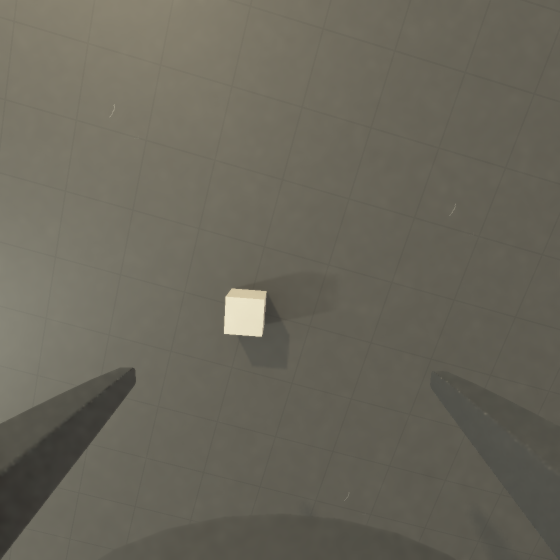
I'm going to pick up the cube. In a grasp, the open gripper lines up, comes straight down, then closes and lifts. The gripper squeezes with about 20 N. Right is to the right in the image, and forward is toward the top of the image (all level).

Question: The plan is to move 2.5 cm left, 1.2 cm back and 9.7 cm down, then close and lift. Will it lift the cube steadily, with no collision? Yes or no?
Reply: Yes

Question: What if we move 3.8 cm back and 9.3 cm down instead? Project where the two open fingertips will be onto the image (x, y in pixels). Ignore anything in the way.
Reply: [201, 363] and [364, 365]

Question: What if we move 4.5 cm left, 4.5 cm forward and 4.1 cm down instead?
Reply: [71, 245] and [303, 247]

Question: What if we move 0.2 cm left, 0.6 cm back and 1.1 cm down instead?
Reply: [143, 376] and [411, 379]

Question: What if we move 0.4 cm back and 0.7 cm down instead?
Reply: [144, 375] and [422, 378]
